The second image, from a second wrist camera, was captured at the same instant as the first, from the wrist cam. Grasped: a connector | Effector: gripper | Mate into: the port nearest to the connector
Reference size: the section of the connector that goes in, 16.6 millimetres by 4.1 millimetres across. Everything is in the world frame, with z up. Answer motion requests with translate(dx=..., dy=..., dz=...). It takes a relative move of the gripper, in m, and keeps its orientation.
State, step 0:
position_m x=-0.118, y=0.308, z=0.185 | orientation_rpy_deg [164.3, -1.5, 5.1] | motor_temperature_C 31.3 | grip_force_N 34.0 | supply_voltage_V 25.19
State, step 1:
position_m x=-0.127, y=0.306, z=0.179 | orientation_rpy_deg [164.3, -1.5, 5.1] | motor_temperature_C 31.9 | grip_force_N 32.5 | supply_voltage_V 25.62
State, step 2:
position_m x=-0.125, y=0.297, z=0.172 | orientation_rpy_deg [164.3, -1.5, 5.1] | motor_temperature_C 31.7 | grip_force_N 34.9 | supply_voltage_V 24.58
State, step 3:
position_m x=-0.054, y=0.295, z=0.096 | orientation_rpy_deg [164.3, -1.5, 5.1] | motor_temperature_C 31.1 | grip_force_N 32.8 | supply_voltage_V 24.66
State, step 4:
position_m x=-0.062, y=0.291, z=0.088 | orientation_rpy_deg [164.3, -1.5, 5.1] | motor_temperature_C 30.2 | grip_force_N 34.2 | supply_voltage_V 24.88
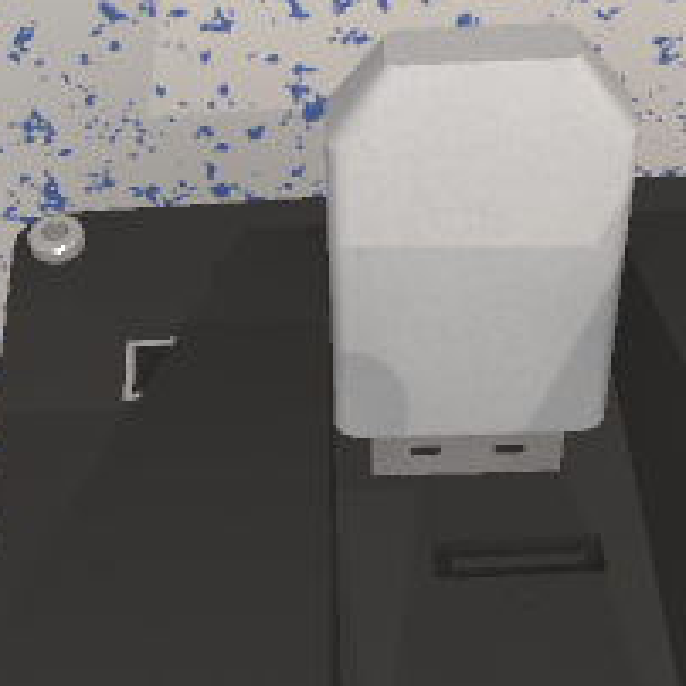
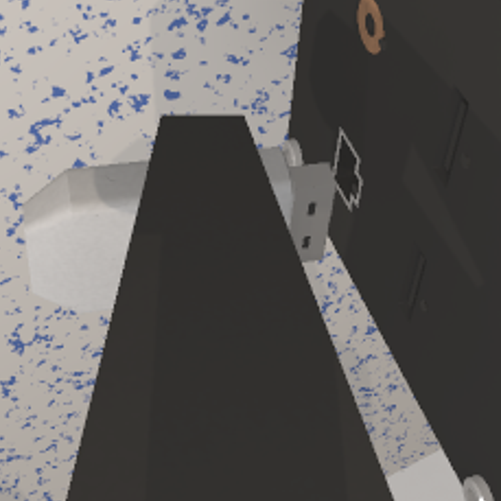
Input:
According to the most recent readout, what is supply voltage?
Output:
24.88 V
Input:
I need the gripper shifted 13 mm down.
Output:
translate(dx=0.000, dy=0.000, dz=-0.013)
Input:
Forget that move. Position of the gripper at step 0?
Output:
x=-0.118, y=0.308, z=0.185
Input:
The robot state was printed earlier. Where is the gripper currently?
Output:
x=-0.062, y=0.291, z=0.088
